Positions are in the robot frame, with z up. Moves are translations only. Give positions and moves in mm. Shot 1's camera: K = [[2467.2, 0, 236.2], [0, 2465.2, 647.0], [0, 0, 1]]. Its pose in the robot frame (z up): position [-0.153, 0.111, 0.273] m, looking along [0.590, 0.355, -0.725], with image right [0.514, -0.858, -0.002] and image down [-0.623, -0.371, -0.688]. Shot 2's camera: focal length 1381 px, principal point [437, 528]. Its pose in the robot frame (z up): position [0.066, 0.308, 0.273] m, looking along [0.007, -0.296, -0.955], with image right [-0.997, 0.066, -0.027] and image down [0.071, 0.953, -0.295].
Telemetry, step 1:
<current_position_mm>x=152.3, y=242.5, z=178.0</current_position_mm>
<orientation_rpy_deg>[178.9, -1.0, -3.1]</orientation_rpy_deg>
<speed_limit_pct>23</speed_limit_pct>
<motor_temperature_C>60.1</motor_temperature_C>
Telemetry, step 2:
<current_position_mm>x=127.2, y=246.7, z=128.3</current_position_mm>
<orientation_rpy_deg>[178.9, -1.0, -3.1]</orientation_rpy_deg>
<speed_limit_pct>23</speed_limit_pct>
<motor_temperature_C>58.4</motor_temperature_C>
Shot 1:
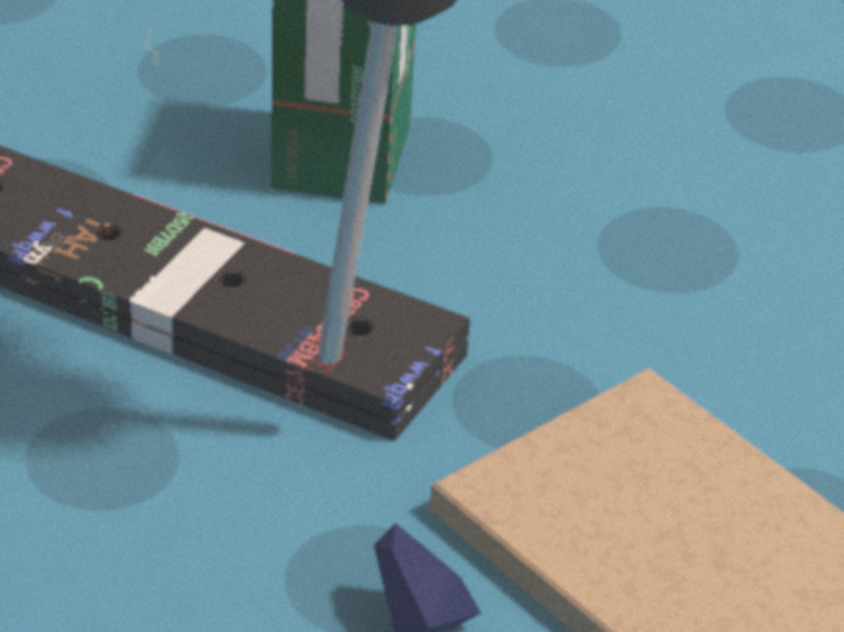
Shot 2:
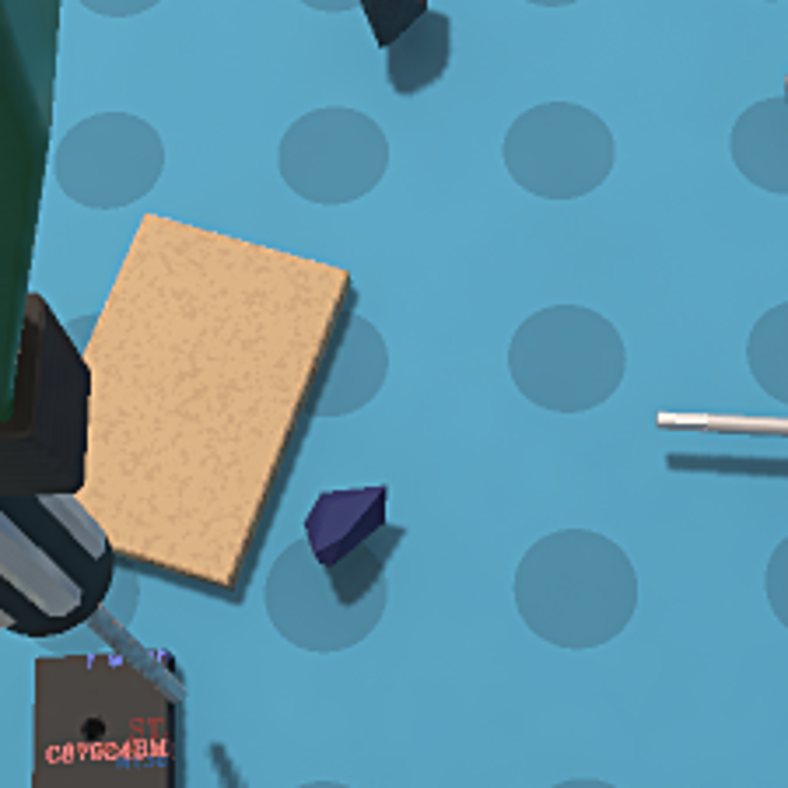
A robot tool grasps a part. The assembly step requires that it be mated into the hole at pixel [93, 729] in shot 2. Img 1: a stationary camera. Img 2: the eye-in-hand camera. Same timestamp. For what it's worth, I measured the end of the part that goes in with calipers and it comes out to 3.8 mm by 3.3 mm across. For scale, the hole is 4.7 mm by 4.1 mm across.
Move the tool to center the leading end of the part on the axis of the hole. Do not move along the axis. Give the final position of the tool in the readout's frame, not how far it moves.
x=145.4, y=250.8, z=128.3

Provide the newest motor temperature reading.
58.4 C
